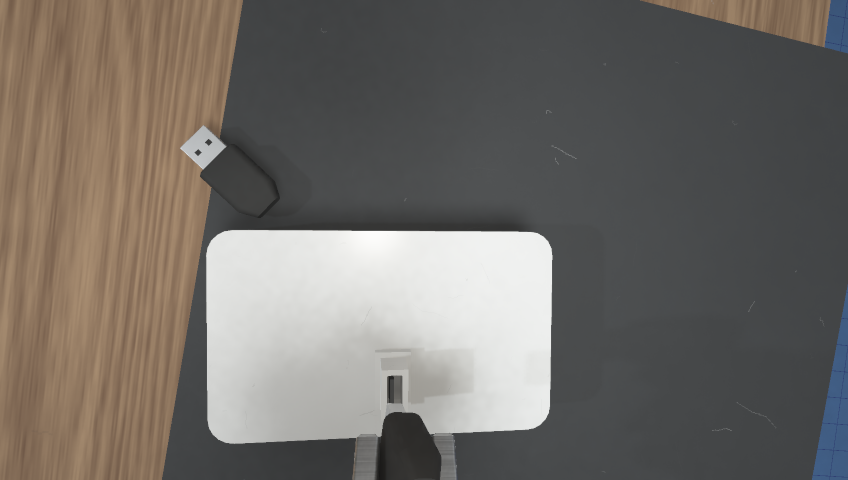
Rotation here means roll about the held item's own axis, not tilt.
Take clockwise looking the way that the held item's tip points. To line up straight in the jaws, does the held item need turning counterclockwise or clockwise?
counterclockwise
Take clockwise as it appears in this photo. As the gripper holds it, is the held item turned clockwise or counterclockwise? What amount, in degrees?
clockwise, 8 degrees
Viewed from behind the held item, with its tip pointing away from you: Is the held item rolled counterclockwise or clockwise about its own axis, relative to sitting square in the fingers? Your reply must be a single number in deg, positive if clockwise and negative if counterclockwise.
8
